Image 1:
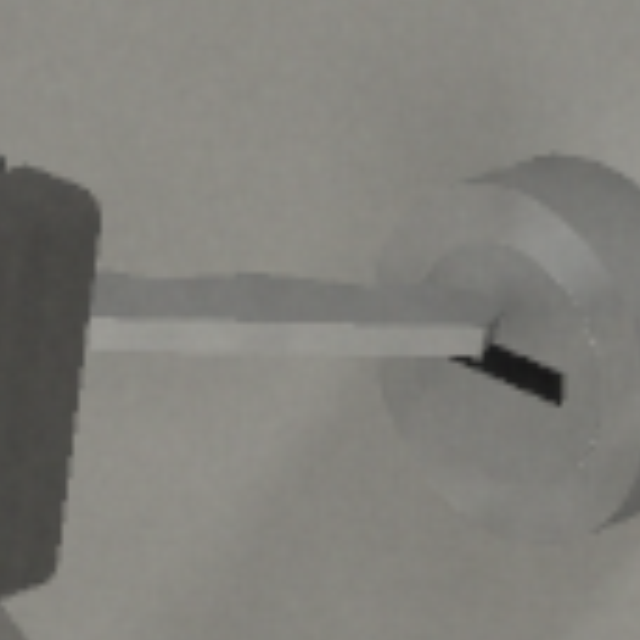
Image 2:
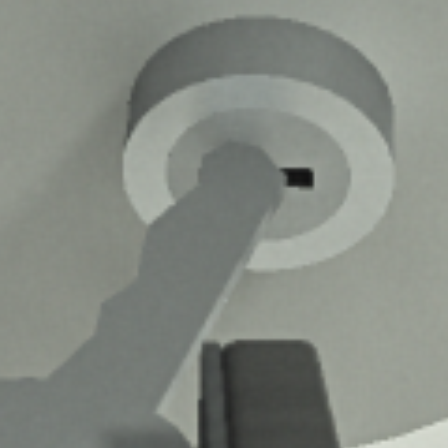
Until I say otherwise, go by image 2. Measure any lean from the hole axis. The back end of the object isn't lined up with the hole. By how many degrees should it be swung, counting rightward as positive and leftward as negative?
+15°
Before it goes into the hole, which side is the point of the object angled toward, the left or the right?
It's angled toward the right.
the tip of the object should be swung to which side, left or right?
left
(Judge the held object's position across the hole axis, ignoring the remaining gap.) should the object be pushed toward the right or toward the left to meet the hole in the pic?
toward the right
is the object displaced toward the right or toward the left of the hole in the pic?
toward the left
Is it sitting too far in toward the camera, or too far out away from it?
Too far in toward the camera
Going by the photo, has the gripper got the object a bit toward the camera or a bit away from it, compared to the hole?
A bit toward the camera, 2.9 mm.
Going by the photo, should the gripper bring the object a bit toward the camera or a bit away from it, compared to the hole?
A bit away from the camera, 2.9 mm.
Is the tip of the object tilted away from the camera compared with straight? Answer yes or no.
yes
